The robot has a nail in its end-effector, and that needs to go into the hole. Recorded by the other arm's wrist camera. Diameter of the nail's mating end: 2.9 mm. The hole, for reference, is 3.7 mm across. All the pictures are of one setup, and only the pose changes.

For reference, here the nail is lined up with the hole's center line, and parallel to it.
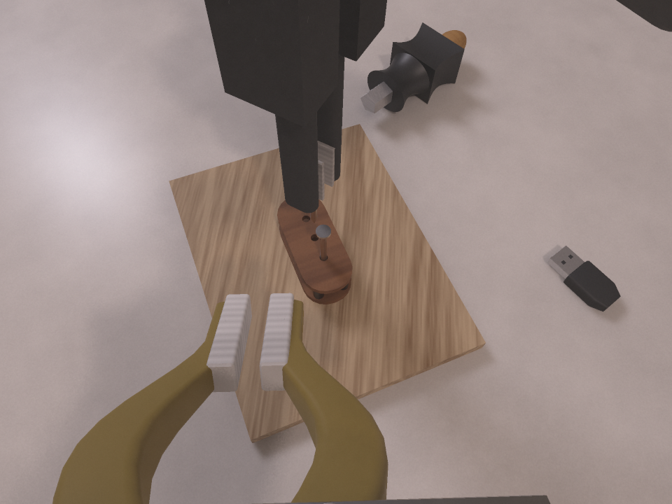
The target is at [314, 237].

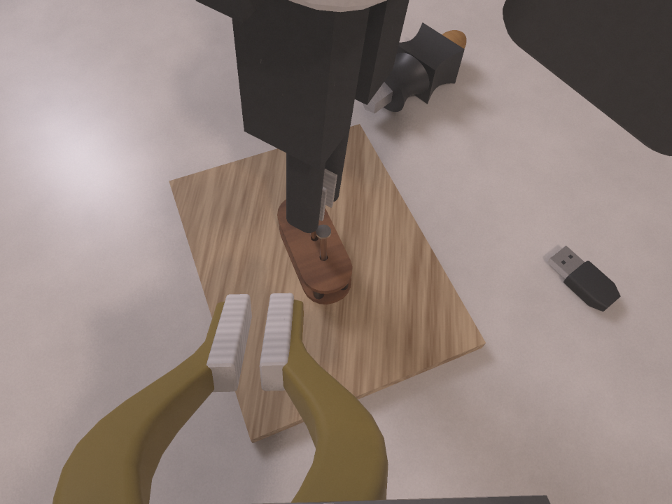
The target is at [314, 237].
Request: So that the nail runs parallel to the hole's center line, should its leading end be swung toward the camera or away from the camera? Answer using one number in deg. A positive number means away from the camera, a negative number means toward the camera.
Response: 0
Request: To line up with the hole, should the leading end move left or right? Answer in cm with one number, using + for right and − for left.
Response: 0.03
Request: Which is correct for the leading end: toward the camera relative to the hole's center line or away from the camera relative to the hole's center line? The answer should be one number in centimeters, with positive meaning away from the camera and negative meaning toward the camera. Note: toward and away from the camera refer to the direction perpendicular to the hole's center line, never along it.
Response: -0.10

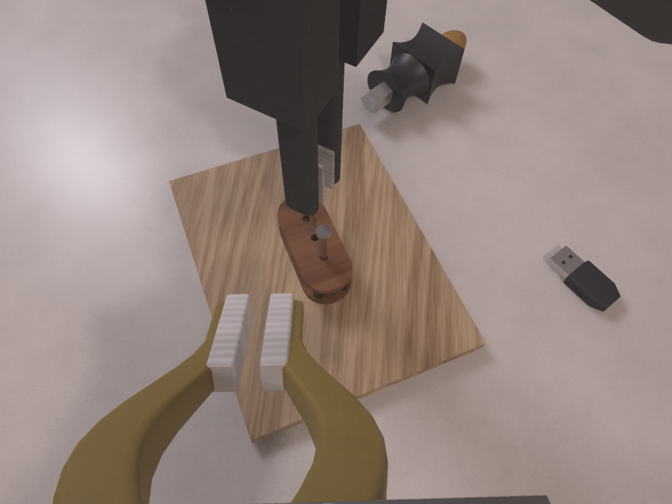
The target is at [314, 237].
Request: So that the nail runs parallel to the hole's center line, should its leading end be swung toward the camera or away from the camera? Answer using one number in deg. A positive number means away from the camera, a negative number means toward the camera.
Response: 0
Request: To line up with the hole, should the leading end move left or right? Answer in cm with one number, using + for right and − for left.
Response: 0.00
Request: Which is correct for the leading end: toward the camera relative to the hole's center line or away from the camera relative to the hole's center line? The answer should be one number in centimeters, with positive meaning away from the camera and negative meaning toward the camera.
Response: 0.02

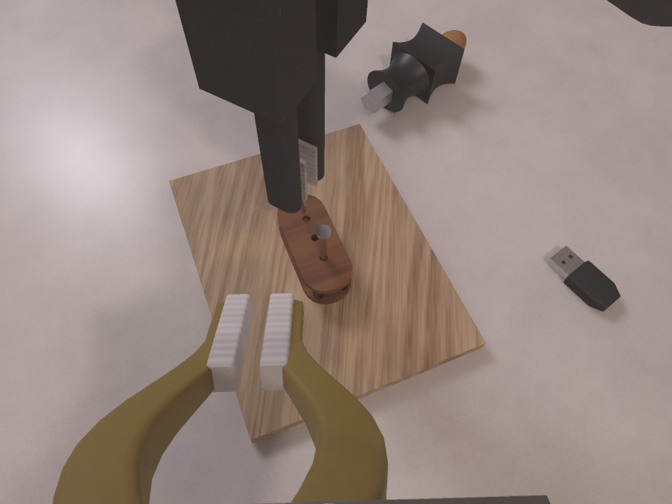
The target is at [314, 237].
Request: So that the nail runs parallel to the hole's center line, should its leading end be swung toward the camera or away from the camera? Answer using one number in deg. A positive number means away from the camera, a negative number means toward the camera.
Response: -7
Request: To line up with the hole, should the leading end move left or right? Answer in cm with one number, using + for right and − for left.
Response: 0.40
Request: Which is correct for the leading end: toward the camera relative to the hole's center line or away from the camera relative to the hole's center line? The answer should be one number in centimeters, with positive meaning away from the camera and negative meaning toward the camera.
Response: 0.18

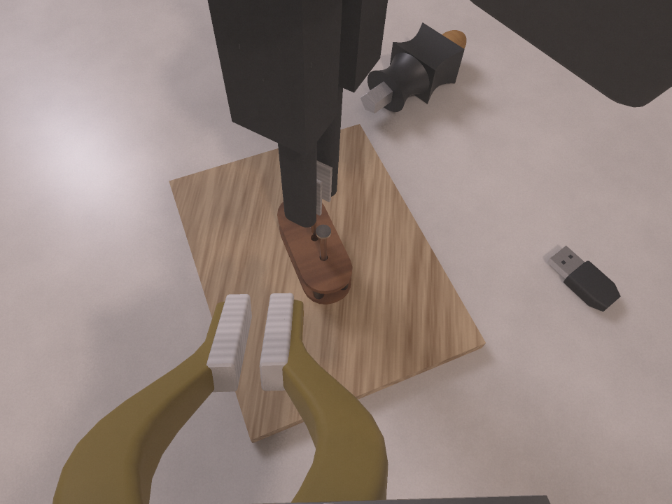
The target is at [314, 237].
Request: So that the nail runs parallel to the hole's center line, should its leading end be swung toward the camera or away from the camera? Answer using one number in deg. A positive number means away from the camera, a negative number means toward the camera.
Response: 1
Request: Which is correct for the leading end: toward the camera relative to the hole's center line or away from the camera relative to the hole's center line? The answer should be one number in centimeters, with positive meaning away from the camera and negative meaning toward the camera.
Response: 0.12

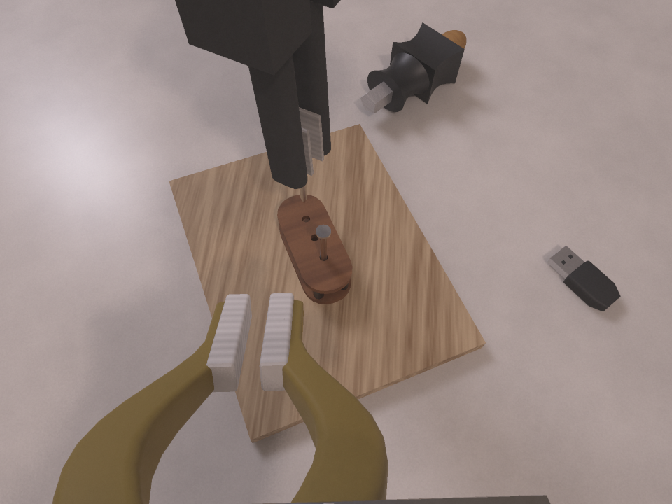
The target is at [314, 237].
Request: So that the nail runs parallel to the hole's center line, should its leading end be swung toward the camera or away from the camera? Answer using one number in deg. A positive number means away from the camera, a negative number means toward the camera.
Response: 0
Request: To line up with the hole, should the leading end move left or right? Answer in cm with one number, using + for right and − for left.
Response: 0.37

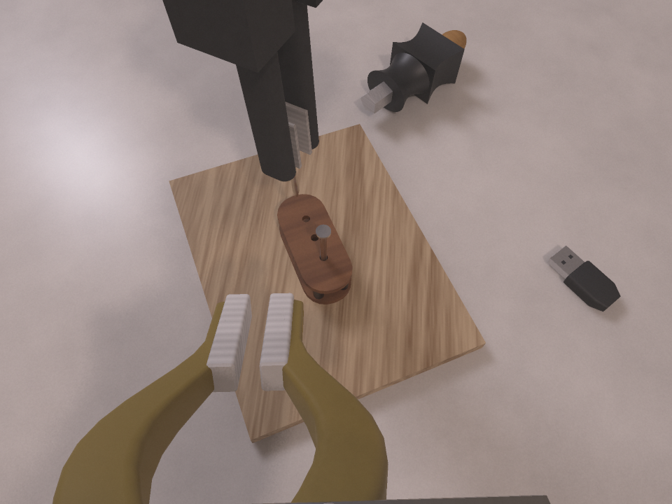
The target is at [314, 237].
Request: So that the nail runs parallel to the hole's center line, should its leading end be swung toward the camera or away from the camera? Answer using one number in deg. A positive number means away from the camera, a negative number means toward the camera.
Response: 1
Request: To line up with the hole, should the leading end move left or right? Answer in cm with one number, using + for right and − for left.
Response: 0.66
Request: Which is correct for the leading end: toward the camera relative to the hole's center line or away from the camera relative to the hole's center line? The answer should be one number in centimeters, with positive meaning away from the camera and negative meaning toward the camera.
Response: 0.61

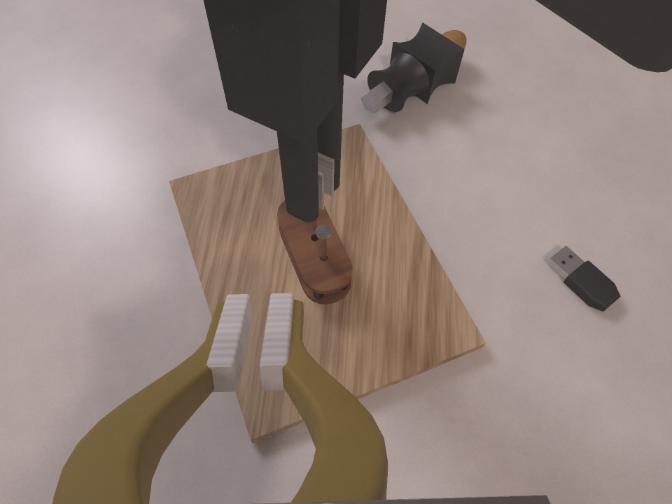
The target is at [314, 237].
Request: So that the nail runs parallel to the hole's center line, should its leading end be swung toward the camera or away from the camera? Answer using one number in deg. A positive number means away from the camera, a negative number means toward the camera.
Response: 0
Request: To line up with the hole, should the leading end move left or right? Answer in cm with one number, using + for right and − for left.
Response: 0.01
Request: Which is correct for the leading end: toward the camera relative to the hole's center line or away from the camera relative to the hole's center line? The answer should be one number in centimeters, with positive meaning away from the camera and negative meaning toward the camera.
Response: -0.01
